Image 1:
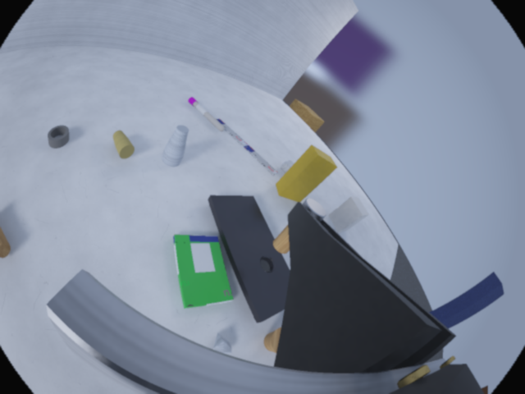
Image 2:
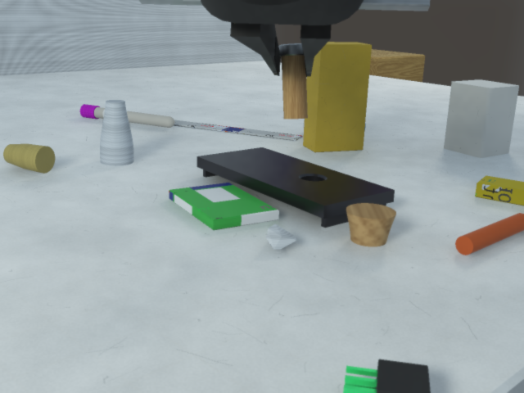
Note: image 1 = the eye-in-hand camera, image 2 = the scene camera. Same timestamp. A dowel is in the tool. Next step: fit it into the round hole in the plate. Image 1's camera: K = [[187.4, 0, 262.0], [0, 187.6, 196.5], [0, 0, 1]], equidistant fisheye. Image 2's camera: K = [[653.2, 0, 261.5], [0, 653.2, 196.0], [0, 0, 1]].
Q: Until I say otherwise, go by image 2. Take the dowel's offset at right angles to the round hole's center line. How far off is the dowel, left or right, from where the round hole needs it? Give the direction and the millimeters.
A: 11.4 mm left

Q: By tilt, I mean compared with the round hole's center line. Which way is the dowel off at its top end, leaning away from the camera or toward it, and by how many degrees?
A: Away from the camera, 8°

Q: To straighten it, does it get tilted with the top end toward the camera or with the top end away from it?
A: Top toward

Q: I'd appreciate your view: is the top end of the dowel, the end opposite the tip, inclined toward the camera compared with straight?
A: No

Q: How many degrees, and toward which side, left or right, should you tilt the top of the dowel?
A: 5 degrees, right

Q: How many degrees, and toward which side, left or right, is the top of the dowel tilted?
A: 5 degrees, left

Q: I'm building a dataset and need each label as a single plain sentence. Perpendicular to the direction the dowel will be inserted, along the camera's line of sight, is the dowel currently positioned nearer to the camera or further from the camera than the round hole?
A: It is positioned nearer to the camera.

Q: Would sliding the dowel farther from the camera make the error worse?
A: No

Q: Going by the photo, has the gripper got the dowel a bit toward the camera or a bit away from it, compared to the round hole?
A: A bit toward the camera, 6.1 mm.
